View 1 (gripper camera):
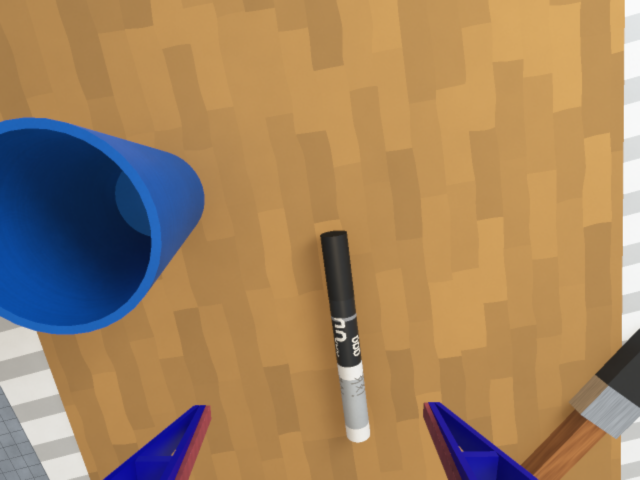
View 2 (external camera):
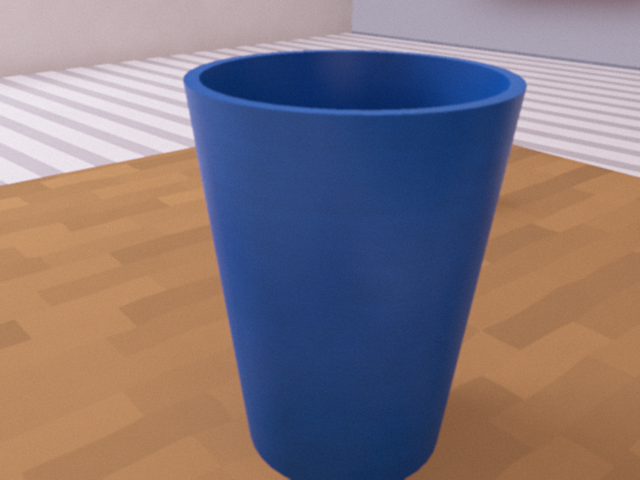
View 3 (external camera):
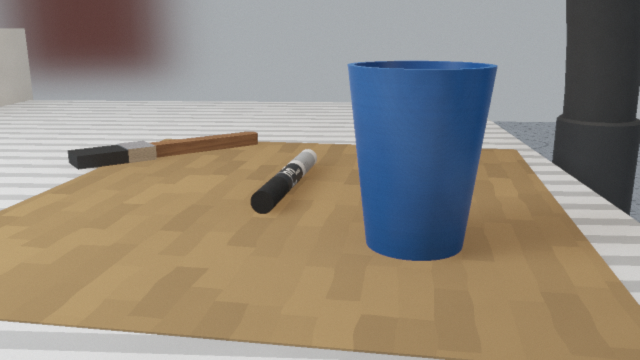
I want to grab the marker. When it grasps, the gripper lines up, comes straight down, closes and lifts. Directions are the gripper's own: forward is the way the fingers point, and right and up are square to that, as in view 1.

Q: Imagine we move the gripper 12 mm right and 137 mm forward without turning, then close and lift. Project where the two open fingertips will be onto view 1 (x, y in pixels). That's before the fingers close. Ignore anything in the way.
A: (288, 265) and (383, 264)

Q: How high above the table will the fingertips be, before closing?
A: 8 mm

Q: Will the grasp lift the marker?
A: Yes

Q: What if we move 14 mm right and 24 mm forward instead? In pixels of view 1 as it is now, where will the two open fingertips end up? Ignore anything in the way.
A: (271, 364) and (445, 362)
